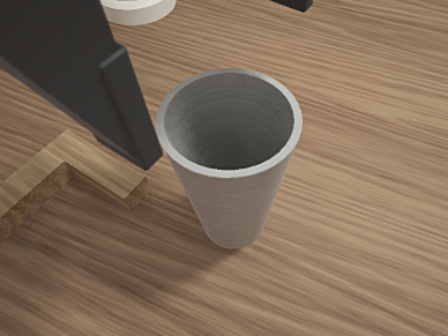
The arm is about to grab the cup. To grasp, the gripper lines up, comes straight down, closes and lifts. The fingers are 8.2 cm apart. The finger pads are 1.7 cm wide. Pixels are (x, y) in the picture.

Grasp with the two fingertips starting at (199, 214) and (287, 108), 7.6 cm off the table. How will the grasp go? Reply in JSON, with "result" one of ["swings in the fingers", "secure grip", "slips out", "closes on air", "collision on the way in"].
{"result": "secure grip"}
